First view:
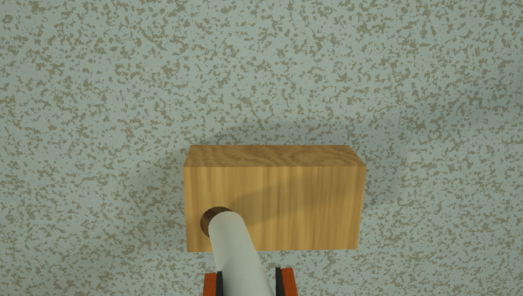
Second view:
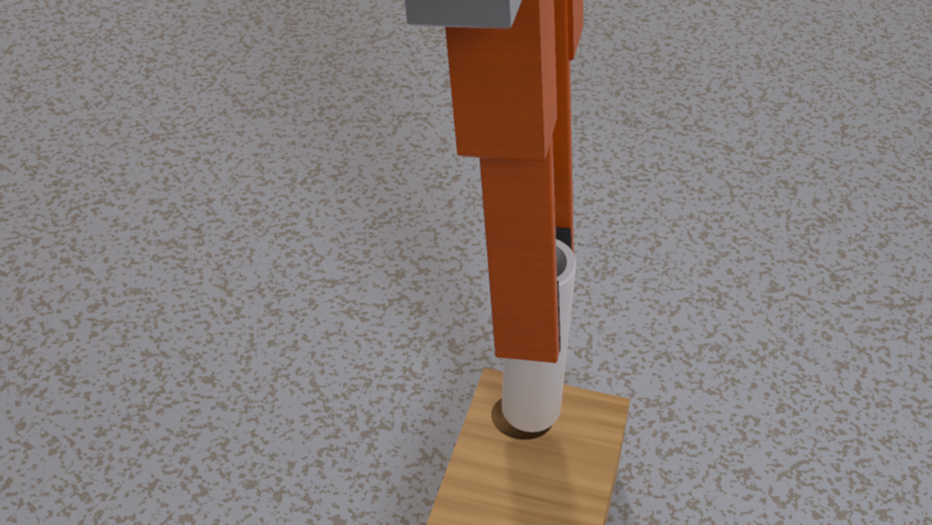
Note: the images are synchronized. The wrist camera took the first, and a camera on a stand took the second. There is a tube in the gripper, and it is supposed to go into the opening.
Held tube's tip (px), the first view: [226, 227]
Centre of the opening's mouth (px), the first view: [219, 223]
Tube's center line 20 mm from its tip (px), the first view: [235, 255]
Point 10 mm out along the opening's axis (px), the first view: [218, 236]
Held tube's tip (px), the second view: [531, 406]
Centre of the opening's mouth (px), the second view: [522, 415]
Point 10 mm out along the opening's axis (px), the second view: [525, 388]
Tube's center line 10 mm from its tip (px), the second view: [532, 383]
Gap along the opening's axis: 7.6 mm
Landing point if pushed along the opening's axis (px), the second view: [529, 427]
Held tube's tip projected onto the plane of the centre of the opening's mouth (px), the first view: [227, 218]
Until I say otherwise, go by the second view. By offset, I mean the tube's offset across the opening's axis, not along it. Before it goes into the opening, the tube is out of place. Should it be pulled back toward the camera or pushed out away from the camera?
Pushed out
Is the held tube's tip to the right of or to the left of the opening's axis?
Right
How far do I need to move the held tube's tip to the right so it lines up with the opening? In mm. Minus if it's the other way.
-1.9
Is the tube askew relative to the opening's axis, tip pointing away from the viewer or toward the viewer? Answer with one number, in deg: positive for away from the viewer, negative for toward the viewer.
10
